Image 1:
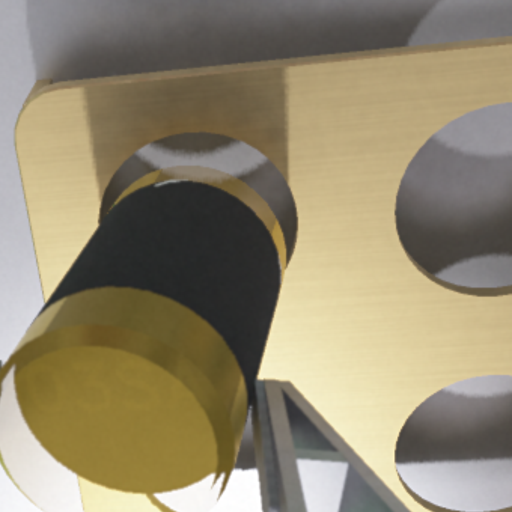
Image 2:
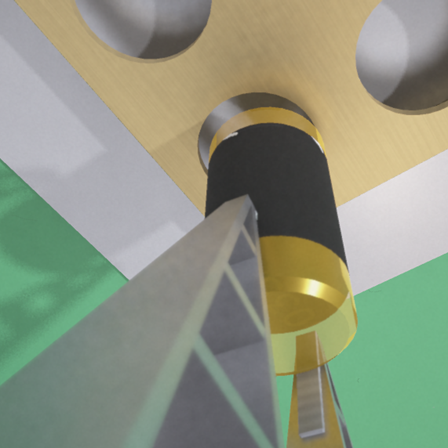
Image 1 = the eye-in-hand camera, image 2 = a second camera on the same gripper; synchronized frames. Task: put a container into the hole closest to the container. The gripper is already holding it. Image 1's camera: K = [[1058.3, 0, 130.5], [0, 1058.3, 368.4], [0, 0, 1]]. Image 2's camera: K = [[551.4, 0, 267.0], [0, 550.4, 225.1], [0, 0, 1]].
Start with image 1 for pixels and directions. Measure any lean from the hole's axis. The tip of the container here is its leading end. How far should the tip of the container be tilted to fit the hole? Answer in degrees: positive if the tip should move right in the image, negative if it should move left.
-8°
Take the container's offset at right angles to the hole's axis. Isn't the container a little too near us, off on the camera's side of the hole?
No
